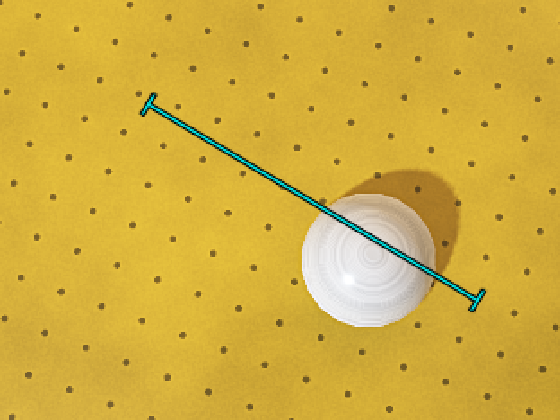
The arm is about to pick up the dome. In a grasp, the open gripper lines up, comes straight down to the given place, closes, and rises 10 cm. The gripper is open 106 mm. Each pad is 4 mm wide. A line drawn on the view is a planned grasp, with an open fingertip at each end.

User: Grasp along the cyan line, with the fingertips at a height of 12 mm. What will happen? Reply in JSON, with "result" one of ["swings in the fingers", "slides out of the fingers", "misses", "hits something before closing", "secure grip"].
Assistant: {"result": "slides out of the fingers"}
